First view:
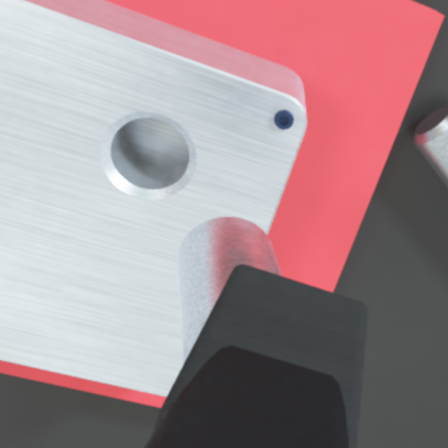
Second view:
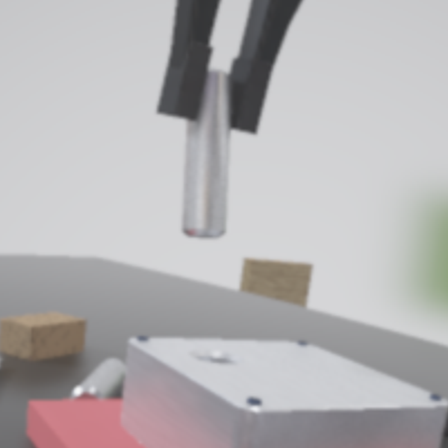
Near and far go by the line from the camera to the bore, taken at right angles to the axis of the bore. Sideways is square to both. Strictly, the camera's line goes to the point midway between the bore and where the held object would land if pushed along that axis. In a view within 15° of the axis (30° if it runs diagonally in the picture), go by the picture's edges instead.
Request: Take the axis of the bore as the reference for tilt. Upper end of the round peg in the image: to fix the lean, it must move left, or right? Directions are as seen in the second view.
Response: right
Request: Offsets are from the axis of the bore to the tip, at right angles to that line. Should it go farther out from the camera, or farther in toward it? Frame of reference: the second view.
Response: Farther in toward the camera, 17 mm.
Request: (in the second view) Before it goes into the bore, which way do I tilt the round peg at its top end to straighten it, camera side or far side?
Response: Camera side
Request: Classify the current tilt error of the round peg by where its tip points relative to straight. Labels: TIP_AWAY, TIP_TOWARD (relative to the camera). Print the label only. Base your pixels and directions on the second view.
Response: TIP_TOWARD
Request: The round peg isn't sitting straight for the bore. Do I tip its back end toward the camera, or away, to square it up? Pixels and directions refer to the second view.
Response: Toward
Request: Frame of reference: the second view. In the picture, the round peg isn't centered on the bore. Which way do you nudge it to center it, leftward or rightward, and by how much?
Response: Rightward, 11 mm
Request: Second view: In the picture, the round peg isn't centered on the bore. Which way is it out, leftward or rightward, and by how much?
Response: Leftward, 11 mm
